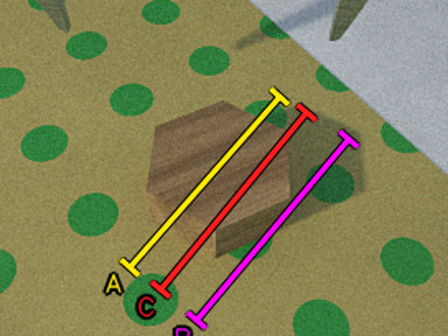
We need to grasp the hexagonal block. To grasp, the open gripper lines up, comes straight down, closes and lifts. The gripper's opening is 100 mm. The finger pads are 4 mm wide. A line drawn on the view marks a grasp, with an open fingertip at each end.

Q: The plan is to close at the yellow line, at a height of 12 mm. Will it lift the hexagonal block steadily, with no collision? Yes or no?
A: Yes
